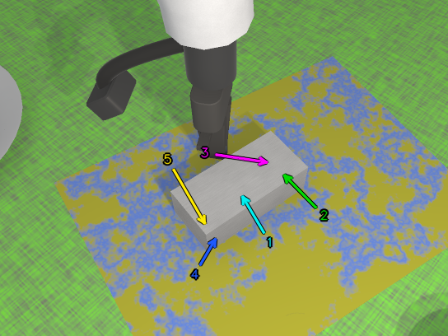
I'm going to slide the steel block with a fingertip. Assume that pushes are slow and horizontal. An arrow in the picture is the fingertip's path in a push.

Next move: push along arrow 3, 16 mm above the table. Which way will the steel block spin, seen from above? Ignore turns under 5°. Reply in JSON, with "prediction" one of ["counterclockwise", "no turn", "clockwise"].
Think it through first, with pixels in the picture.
The push goes from (216, 154) to (266, 162).
In the picture, it goes mostly right.
The center of mass is at (240, 189).
The push's line passes above the center of mass.
Pushing right, above the center of mass, turns it clockwise.
Answer: {"prediction": "clockwise"}
